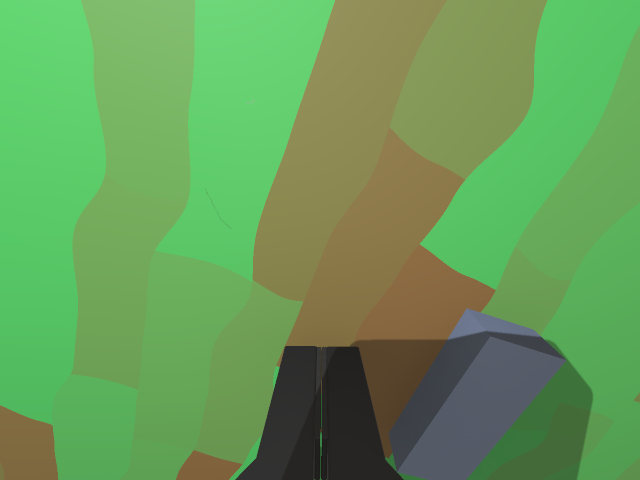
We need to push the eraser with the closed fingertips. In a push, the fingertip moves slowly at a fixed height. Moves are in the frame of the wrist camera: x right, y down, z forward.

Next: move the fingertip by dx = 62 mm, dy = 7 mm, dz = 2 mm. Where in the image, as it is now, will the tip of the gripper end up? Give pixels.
[516, 385]

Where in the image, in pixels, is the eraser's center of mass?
[463, 402]

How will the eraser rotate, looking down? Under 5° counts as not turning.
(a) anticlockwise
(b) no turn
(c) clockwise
c
